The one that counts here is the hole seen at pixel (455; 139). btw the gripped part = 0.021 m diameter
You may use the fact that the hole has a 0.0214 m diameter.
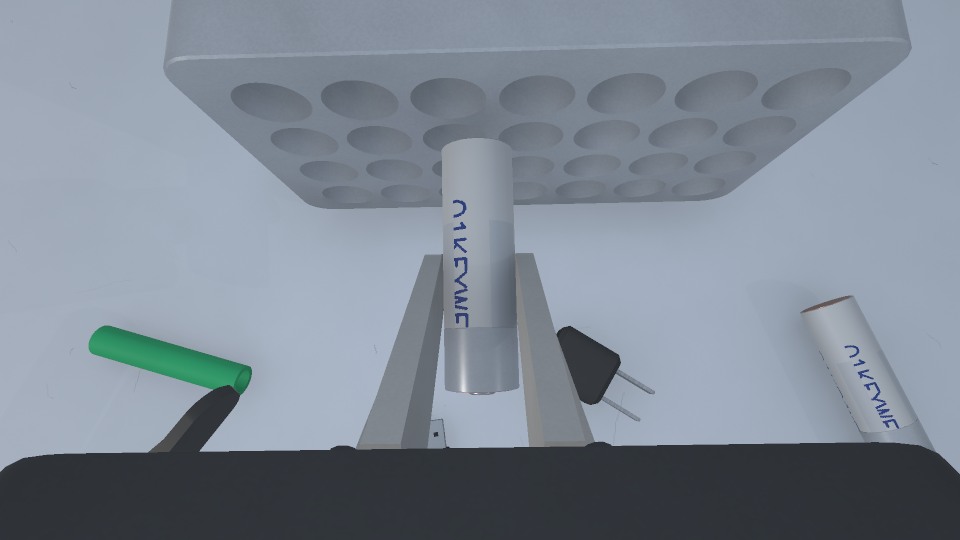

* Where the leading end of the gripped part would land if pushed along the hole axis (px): (476, 118)
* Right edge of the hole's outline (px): (487, 139)
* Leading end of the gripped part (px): (476, 150)
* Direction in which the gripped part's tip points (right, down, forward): [-0.02, -0.99, 0.13]
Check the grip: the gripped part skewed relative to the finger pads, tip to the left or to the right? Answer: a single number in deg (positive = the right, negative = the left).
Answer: -1
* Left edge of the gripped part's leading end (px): (441, 150)
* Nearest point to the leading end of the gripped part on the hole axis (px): (455, 168)
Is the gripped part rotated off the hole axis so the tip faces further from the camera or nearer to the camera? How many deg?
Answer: 4° nearer
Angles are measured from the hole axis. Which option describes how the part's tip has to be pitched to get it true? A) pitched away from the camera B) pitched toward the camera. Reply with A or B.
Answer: A
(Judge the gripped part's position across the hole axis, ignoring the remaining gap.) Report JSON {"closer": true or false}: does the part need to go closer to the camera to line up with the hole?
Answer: {"closer": false}
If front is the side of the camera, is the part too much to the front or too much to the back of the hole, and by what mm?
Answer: Too much to the front, 14 mm.
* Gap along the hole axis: 10 mm
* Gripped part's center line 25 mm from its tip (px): (478, 232)
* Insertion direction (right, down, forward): [-0.02, -0.98, 0.20]
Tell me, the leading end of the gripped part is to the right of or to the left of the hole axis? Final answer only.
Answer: Right
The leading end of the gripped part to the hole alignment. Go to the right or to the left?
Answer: Left
